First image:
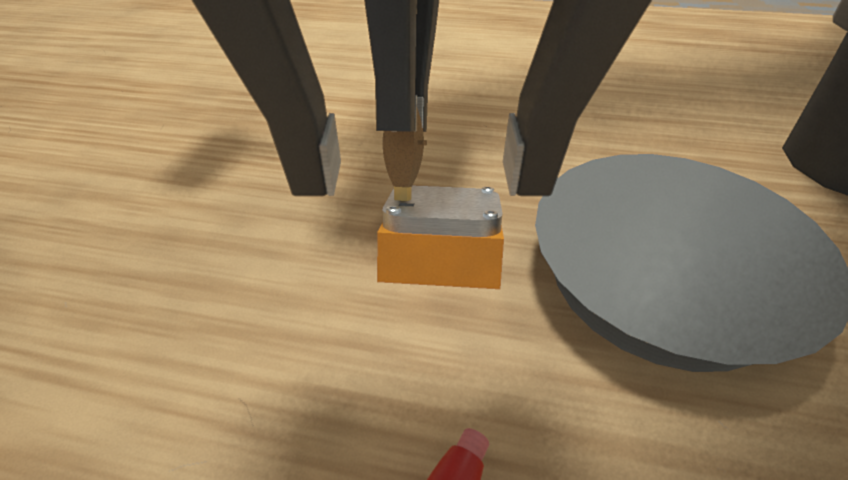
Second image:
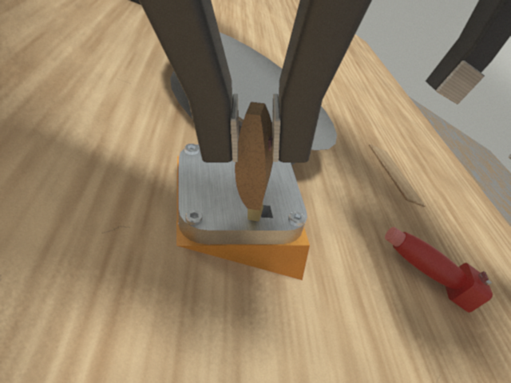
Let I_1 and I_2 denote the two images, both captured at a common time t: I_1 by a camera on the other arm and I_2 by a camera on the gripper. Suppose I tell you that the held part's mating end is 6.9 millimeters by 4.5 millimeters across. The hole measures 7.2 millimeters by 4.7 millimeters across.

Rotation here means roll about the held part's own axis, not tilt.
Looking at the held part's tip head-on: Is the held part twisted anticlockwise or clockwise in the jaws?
Anticlockwise
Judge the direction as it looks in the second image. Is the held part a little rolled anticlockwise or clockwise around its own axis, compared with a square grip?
Clockwise
